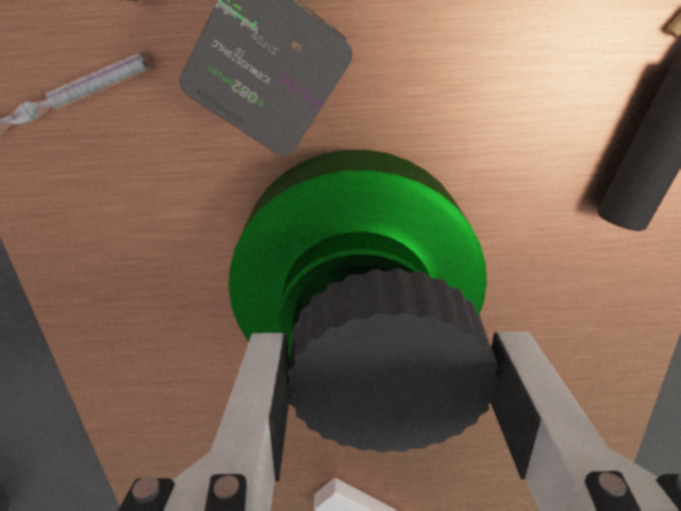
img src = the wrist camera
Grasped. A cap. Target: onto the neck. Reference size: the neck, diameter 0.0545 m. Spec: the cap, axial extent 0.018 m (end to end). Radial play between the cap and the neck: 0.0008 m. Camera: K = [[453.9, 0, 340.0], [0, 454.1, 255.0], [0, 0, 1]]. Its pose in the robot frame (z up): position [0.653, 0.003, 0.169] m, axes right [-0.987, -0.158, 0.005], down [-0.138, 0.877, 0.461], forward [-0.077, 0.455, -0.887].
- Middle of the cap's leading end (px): [386, 344]
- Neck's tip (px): [359, 323]
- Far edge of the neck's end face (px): [366, 381]
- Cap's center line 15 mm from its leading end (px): [390, 382]
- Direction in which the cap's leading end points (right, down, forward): [0.01, -0.57, 0.82]
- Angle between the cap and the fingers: 7.5 deg
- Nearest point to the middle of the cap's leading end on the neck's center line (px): [360, 342]
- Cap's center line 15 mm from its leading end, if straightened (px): [391, 378]
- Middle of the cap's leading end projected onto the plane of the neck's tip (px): [383, 325]
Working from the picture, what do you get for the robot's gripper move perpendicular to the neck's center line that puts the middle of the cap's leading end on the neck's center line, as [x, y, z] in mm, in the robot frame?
[8.3, 0.2, 0.0]
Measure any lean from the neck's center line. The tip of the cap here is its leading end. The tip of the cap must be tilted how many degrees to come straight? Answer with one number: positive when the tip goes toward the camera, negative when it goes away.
-7.2°
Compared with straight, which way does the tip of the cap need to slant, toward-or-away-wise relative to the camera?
Away from the camera
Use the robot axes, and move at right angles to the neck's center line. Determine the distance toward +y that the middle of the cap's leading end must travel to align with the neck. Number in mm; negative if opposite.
0
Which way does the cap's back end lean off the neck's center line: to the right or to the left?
Left
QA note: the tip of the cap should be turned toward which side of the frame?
Left
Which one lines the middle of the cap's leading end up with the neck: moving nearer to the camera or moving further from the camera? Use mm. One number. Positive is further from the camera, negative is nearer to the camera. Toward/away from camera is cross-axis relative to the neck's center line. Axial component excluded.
-2
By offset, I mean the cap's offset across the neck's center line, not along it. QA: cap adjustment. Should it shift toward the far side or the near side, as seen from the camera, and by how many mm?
Near side, 2 mm
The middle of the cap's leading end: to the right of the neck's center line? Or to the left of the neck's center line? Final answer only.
Right
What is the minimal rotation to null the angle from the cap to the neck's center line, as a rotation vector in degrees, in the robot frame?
[7, 0, 0]
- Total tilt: 7.4 deg
